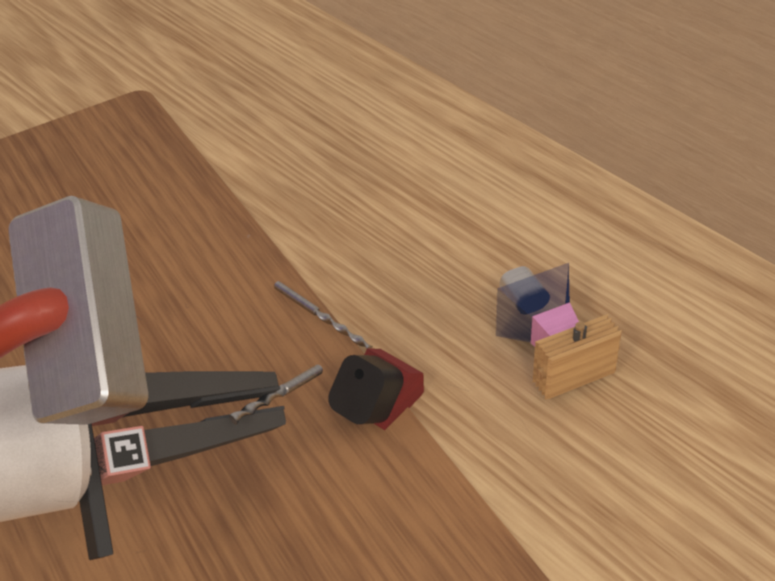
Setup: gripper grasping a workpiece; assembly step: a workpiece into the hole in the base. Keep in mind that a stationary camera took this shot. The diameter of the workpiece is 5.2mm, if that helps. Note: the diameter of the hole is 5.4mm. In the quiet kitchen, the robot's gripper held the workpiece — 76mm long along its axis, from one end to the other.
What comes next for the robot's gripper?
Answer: Swing the workpiece's back end 16.2° toward the top of the picture and 4.0° to the far side, pivoting on its leading end. Move the workpiece 2 mm toward the bottom of the picture and 2 mm to the near side. Then push it straight in.

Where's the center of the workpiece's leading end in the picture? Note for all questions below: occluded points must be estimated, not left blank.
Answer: (318, 369)

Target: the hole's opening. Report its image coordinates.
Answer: (359, 374)

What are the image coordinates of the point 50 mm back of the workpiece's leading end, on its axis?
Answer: (264, 401)

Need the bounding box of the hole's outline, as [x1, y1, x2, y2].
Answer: [354, 368, 363, 379]

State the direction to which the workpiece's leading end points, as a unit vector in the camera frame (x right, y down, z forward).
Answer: [0.41, -0.21, 0.89]

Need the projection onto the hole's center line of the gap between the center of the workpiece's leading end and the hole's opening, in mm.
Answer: 34 mm

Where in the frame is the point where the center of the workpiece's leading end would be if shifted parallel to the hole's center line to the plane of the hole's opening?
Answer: (355, 369)

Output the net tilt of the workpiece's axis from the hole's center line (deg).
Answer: 16.7°
